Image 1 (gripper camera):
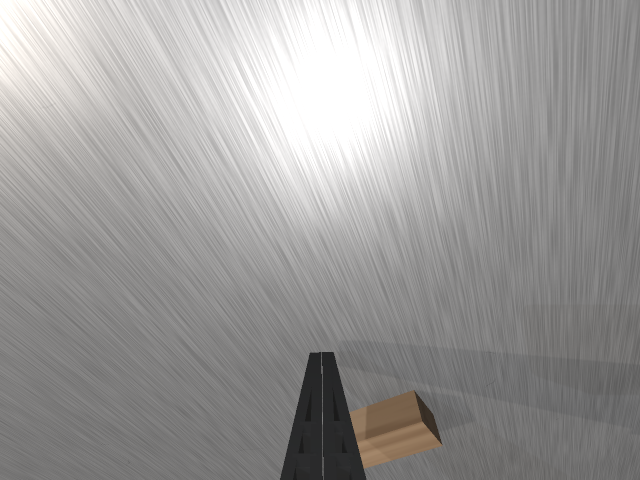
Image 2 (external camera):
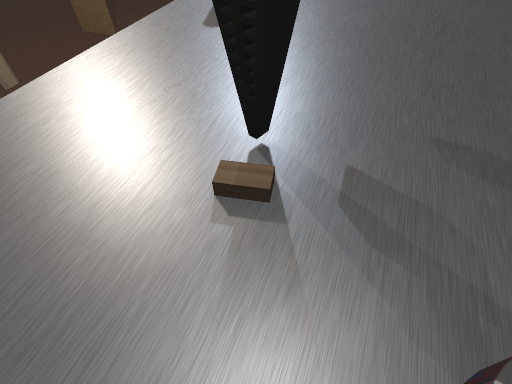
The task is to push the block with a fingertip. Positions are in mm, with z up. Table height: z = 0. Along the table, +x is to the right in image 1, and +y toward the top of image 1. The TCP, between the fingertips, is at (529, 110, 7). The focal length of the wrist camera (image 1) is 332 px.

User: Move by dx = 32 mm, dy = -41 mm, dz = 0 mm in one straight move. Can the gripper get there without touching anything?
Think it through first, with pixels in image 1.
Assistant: Path of the gripper's tip: (321, 365) to (401, 429)
Height above the table: 7 mm to 7 mm
After 33 mm, a finger hits the block at (387, 433).
Answer: No
